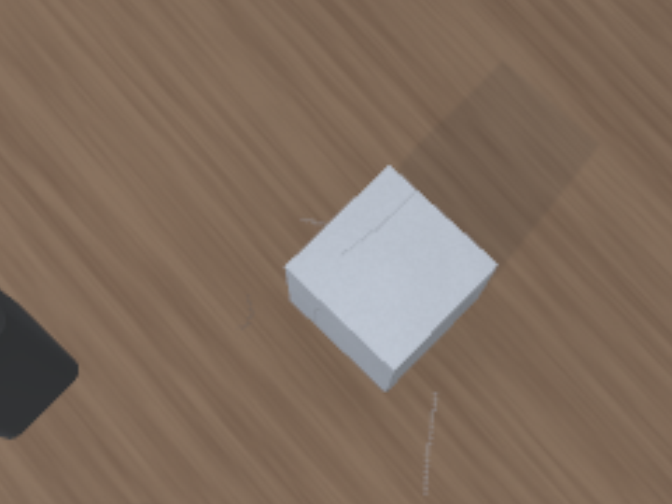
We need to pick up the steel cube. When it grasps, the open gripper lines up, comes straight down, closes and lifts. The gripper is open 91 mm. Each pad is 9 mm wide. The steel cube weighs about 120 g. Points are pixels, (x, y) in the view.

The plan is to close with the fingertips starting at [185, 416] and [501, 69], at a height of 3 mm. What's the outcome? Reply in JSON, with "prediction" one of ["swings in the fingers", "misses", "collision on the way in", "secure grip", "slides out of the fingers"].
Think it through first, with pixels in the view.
Way in: clear.
The fingers overlap it by 22 mm from their tips.
Width at the pads: 24 mm
Once gripped, the pads press on it head-on.
Weight: about 120 g
Center of mass: [387, 283], 12 mm horizontally from the middle of where it's gripped
The pads can hold that.
Answer: {"prediction": "secure grip"}
